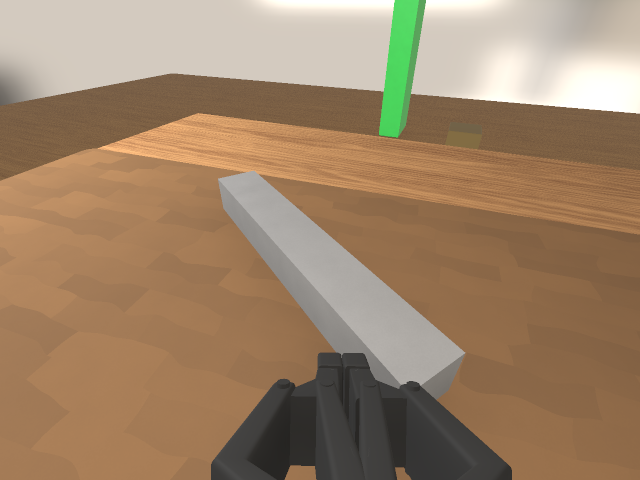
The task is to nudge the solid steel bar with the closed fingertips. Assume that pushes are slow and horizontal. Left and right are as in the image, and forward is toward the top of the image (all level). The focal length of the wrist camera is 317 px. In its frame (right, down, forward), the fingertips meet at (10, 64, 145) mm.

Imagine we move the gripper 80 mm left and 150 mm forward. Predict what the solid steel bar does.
It slides along with almost no turn.
